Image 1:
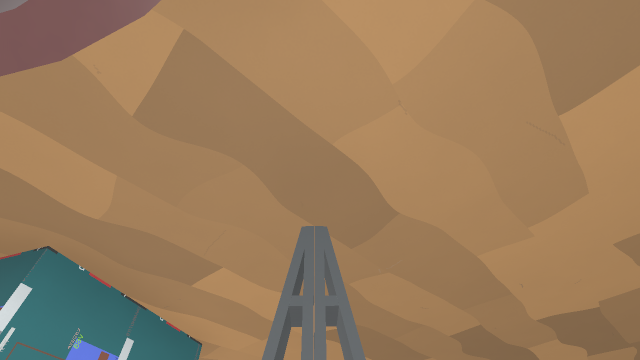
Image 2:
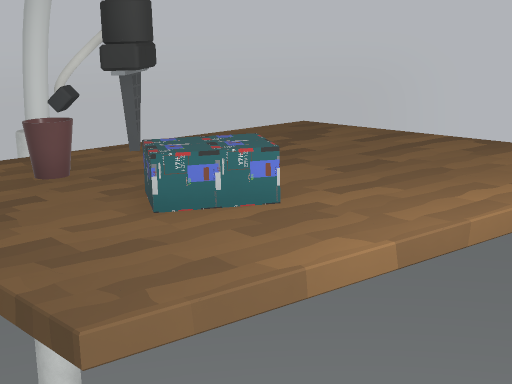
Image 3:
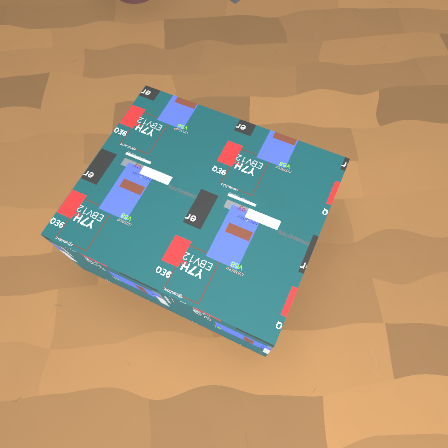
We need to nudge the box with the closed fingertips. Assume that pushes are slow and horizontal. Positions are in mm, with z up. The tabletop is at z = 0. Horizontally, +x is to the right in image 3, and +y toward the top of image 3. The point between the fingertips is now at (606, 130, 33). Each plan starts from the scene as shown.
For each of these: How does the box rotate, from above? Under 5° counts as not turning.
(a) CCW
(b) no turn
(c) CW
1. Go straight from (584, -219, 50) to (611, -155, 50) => a
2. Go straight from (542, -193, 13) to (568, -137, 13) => b
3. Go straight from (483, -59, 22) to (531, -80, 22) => b
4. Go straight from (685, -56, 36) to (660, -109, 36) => c
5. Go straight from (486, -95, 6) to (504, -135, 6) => a
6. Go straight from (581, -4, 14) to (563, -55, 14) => a
